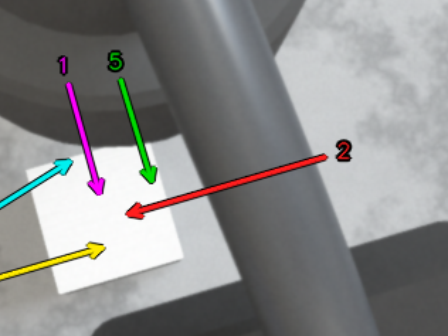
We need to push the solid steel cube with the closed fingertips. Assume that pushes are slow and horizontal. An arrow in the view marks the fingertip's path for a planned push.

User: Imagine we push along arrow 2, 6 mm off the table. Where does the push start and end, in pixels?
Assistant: From (324, 157) to (129, 213)

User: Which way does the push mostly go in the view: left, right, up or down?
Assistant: left

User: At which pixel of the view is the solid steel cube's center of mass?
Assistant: (106, 218)

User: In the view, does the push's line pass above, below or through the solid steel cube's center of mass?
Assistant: Through it

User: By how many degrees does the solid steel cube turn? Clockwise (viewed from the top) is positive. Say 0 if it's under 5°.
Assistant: 0
